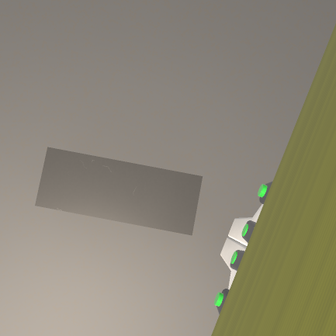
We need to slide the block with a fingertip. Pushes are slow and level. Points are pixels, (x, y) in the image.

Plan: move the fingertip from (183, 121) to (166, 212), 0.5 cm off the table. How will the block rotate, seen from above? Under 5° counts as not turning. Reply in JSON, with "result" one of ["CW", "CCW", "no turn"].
{"result": "CW"}
